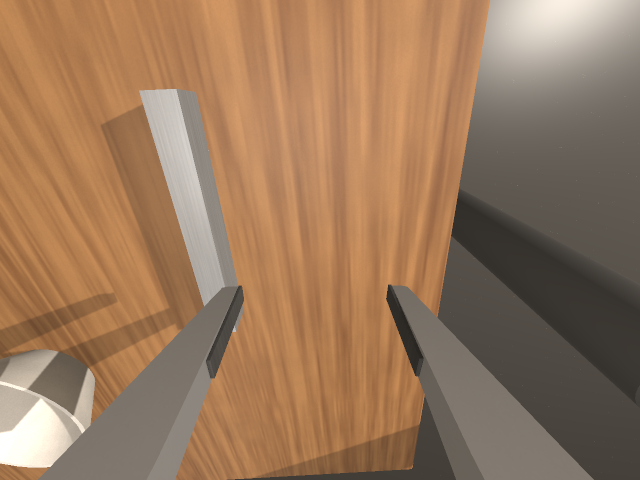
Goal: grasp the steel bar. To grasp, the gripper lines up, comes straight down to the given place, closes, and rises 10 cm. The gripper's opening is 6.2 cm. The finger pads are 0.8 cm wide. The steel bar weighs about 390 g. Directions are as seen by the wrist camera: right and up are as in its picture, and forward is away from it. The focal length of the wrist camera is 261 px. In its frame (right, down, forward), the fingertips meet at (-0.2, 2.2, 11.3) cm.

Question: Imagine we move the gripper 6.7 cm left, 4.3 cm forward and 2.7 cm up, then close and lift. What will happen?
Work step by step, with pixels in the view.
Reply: Open fingertips: (152, 232) and (257, 232)
Their height above the table: 1.1 cm
Way in: clear.
The fingers overlap it by 1.0 cm from their tips.
Width at the pads: 1.6 cm
Once gripped, the pads press on it head-on.
Weight: about 390 g
Center of mass: (205, 229), 0.1 cm horizontally from the middle of where it's gripped
The pads can hold that.
Answer: It's held firmly, and lifts cleanly.

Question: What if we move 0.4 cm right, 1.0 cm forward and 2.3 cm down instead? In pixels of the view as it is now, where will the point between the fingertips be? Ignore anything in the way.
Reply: (323, 335)

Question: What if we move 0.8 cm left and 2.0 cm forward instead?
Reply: (299, 284)

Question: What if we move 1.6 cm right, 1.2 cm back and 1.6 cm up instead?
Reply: (356, 257)

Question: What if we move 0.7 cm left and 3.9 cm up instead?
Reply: (299, 201)
